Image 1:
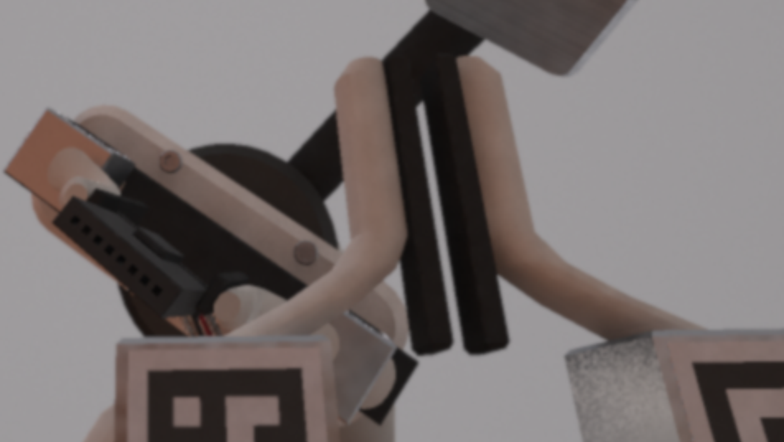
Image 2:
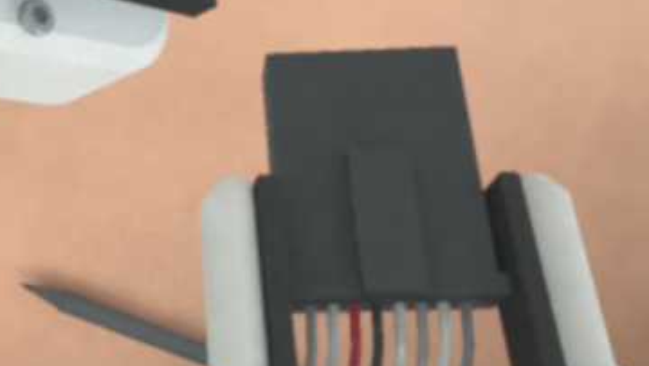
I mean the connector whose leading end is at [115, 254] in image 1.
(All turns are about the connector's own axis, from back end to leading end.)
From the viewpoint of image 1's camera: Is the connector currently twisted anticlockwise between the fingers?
No

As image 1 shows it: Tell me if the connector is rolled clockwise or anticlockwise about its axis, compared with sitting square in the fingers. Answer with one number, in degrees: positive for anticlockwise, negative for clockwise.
-4

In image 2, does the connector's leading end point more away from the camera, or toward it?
Away

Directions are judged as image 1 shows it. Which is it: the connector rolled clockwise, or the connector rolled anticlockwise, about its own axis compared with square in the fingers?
Clockwise
